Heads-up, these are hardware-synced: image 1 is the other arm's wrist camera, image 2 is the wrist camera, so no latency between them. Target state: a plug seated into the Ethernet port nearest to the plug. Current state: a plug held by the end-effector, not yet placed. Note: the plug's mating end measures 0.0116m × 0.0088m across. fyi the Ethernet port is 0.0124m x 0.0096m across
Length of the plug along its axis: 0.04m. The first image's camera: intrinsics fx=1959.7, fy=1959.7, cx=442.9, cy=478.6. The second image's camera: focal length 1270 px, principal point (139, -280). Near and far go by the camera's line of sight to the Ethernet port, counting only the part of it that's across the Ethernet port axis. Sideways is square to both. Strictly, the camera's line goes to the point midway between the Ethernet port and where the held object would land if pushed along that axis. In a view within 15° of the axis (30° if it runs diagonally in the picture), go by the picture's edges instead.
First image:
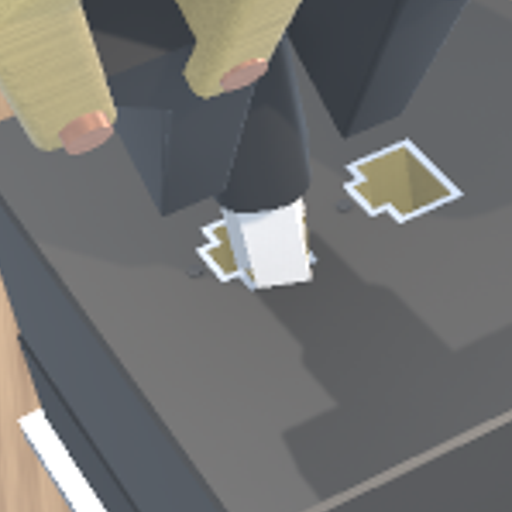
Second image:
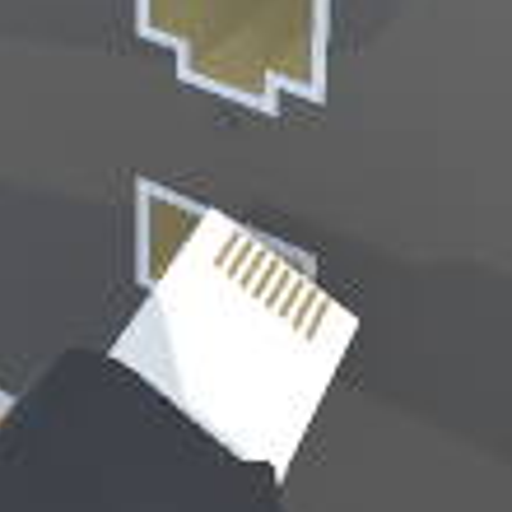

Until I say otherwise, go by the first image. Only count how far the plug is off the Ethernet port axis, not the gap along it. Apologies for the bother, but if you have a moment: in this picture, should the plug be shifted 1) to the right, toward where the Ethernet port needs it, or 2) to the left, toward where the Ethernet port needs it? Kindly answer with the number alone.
2

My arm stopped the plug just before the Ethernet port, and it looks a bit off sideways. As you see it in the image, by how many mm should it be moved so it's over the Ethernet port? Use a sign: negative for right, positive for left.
+2.7 mm

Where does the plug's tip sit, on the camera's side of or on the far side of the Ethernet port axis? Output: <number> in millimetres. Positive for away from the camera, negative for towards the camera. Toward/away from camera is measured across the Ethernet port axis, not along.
-3.4

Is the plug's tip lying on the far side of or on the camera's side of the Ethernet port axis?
Camera's side

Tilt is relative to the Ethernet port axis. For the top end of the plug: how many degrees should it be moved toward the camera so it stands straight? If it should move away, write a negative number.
-6°

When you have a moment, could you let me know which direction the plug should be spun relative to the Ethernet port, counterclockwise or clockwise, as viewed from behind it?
Counterclockwise

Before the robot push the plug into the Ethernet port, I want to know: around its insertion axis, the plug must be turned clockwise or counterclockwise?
Counterclockwise
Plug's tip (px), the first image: (281, 250)
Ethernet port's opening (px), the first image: (258, 244)
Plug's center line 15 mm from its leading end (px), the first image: (260, 162)
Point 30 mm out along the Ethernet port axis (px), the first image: (215, 41)
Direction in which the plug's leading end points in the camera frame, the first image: [0.10, 0.59, 0.80]
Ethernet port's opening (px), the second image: (221, 270)
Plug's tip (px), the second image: (266, 287)
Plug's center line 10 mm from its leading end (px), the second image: (199, 400)
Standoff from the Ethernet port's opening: 1.1 mm
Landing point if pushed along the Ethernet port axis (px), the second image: (274, 278)
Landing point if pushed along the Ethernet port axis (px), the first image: (283, 257)
